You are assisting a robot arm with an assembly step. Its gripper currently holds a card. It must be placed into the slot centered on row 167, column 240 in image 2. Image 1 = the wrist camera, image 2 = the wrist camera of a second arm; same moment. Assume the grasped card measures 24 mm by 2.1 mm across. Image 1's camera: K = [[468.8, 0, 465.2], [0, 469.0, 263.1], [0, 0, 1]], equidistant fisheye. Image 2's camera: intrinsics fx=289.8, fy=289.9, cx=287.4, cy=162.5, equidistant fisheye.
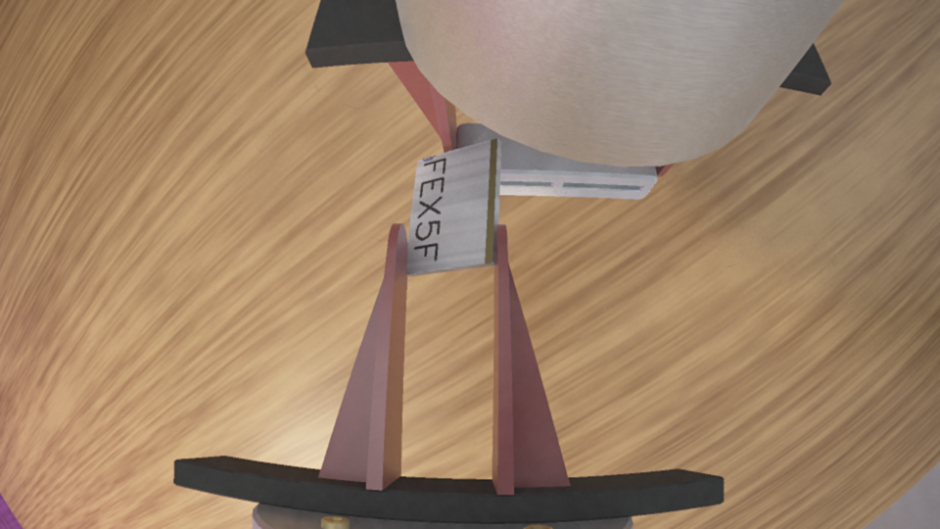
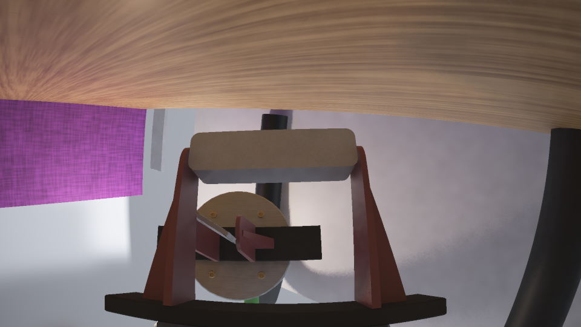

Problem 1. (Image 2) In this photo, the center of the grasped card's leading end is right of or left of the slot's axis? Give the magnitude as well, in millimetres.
left, 14.7 mm

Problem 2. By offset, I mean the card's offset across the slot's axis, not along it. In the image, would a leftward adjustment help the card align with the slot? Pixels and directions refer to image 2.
No

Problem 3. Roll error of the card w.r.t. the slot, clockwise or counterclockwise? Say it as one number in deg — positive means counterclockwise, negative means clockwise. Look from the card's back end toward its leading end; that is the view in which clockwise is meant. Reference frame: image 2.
30

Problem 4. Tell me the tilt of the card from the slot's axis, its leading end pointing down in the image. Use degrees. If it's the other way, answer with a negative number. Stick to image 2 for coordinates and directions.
0

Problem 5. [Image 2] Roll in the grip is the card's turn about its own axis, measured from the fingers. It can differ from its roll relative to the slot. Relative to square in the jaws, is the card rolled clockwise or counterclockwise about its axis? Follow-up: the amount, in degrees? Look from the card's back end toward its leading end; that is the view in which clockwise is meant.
counterclockwise, 30 degrees

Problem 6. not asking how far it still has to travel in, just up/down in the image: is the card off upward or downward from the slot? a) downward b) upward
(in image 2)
a

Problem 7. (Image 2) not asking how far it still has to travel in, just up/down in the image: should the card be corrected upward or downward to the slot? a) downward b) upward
b

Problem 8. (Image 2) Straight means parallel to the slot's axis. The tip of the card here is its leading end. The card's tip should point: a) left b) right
a
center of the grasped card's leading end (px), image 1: x=457, y=151
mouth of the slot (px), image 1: x=511, y=184
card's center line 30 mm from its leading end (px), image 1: x=448, y=262
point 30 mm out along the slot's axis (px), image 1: x=513, y=281
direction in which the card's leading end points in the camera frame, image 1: [0.06, -0.94, 0.33]
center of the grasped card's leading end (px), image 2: x=202, y=218
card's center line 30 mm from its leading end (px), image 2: x=217, y=230
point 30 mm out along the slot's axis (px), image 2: x=249, y=188
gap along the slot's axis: 2.0 mm
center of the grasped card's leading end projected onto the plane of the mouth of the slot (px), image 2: x=201, y=217
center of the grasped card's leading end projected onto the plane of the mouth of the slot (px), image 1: x=458, y=144

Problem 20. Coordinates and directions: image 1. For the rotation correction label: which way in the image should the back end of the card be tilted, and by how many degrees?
Right, 3°

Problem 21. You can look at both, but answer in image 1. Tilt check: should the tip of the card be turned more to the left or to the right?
left
